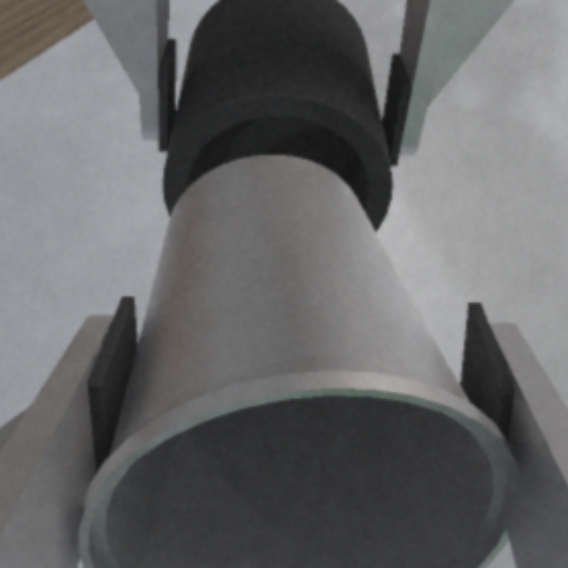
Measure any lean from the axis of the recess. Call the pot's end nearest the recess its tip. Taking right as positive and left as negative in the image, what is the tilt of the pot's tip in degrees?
-5.7°

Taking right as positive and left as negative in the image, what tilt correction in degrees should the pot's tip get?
5.7°

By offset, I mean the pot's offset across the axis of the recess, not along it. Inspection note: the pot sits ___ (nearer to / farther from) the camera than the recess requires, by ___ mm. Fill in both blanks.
Nearer to, 6.7 mm

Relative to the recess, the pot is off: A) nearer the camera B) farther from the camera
A

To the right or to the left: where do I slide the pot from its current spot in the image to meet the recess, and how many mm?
To the right, 1.9 mm

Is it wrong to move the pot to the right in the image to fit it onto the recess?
No

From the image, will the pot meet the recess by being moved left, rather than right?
No
